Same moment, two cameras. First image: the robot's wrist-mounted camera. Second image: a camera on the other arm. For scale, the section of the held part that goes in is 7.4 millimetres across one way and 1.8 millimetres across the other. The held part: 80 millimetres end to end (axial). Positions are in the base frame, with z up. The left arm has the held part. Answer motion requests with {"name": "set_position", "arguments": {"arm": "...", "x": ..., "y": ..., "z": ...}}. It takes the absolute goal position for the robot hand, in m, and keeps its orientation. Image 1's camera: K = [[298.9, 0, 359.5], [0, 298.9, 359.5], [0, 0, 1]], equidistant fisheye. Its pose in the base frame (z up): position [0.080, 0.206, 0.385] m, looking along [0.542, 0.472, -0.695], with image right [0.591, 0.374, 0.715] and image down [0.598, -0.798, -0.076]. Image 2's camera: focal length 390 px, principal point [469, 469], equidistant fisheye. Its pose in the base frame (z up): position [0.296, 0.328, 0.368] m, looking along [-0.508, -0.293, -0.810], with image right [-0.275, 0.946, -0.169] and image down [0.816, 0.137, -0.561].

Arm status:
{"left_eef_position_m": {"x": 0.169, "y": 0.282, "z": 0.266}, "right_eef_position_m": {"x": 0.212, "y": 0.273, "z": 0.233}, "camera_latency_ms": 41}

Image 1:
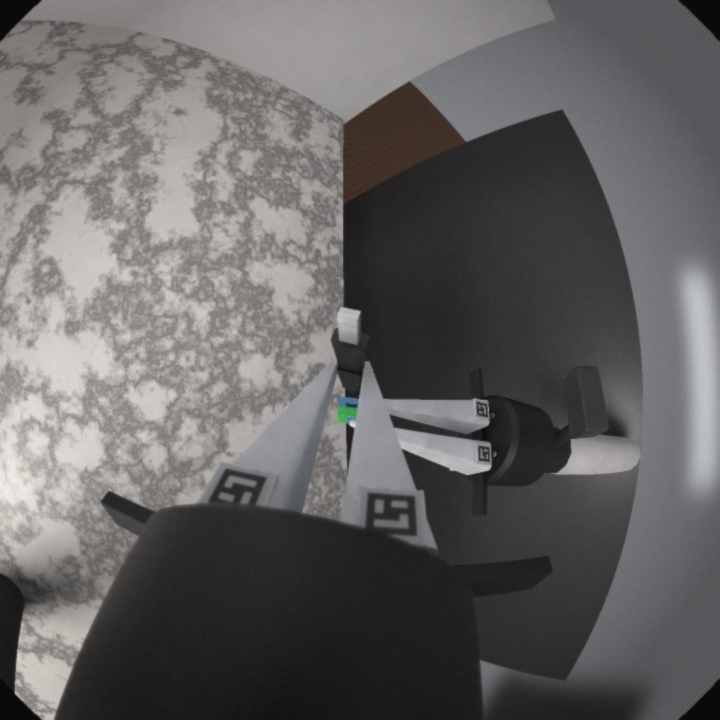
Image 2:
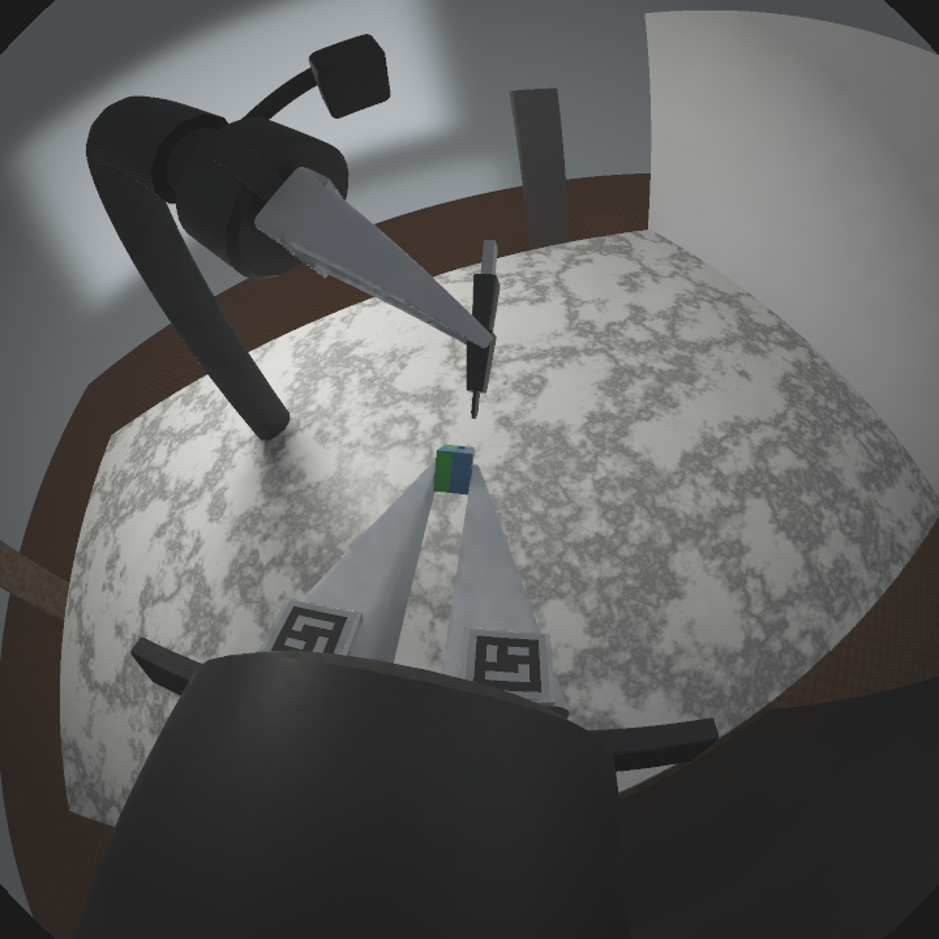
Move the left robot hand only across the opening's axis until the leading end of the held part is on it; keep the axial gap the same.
{"name": "set_position", "arguments": {"arm": "left", "x": 0.170, "y": 0.278, "z": 0.267}}
